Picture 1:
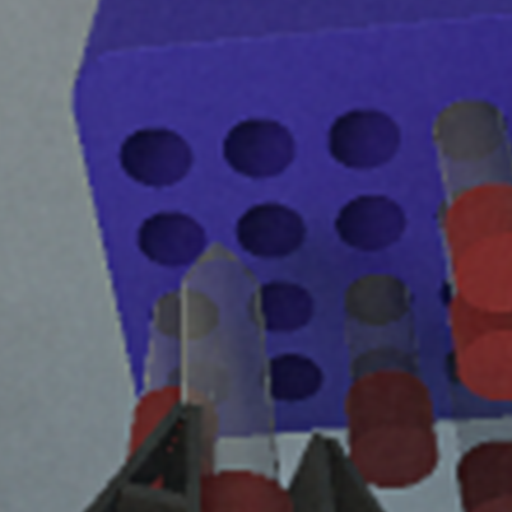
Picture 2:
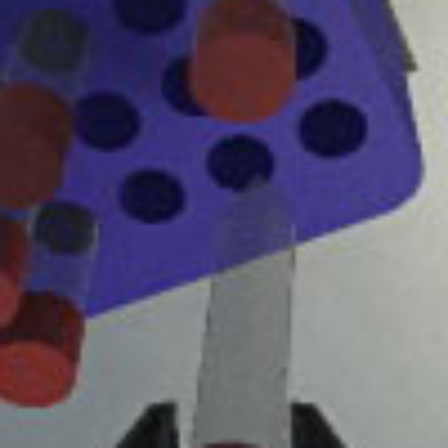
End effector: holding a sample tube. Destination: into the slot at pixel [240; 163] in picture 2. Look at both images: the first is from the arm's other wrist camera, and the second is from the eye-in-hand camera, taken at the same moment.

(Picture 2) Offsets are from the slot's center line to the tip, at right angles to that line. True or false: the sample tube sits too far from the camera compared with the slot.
False
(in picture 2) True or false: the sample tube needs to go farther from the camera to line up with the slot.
True
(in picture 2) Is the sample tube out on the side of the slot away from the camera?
No
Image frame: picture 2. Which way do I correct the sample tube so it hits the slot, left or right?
left
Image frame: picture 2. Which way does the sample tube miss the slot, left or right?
right
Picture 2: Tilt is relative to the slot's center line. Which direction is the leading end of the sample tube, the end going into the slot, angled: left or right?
right
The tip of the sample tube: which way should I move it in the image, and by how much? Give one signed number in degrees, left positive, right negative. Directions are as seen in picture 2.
3°
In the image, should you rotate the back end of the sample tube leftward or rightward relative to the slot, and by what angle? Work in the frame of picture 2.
Rightward, 3°
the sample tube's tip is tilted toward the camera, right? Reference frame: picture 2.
yes
